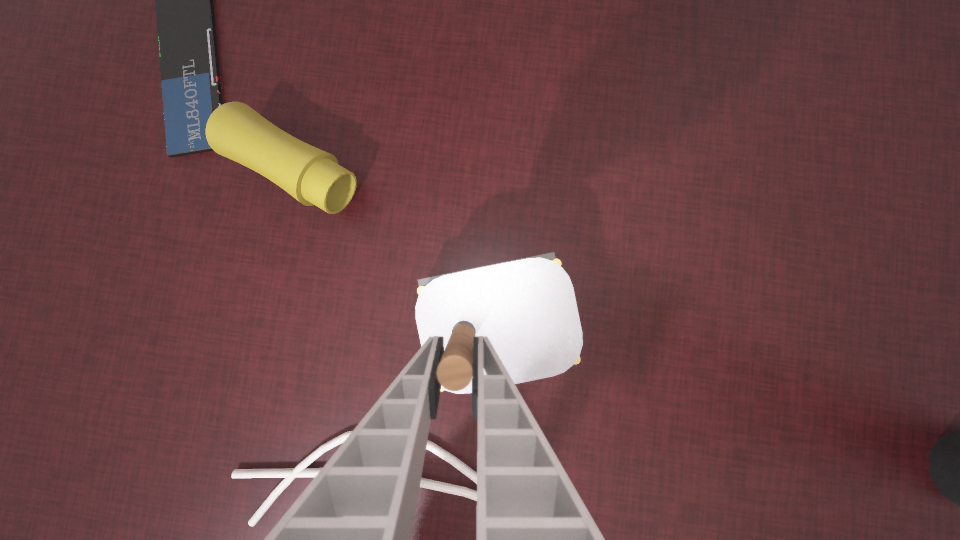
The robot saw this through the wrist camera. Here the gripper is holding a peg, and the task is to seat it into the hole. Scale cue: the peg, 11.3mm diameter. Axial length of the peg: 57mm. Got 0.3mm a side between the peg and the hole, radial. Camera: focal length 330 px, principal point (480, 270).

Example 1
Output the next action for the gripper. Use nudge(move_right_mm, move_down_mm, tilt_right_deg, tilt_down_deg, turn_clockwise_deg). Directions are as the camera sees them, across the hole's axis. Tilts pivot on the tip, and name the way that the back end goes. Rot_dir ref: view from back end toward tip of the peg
nudge(0.0, -0.3, 0, 0, 0)
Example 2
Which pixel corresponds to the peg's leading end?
(463, 335)
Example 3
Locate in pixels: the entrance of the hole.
(463, 332)
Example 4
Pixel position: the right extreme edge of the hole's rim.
(475, 332)
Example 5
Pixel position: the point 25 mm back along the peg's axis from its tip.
(460, 348)
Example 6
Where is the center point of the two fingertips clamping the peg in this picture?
(458, 350)
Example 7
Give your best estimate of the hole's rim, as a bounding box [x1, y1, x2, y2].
[451, 320, 475, 344]
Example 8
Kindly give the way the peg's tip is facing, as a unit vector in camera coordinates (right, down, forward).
[0.00, -0.01, 1.00]
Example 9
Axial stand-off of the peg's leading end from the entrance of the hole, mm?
Can't tell exactly from nearly end-on: roughly 0 to 9 mm. A side view would settle it.
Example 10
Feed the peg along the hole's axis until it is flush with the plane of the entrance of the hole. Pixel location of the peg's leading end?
(463, 333)
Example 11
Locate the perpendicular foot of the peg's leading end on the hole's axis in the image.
(463, 334)
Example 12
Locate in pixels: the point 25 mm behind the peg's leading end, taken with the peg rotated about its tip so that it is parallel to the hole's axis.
(460, 347)
